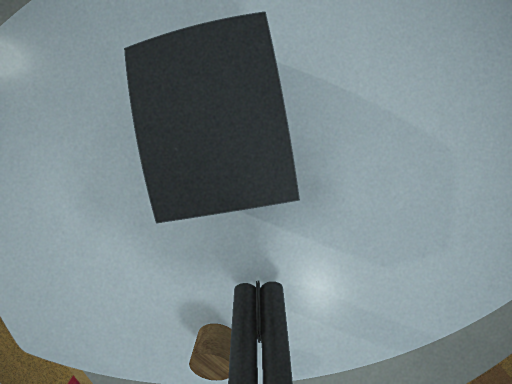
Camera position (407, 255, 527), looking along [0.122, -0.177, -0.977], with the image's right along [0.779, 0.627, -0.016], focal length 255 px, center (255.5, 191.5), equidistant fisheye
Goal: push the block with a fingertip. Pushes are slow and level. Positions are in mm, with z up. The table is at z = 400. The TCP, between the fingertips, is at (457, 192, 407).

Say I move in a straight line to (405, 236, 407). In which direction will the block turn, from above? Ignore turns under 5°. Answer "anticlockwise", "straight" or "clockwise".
straight

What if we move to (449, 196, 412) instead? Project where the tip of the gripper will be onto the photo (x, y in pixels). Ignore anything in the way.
(252, 281)

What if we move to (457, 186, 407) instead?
(252, 293)
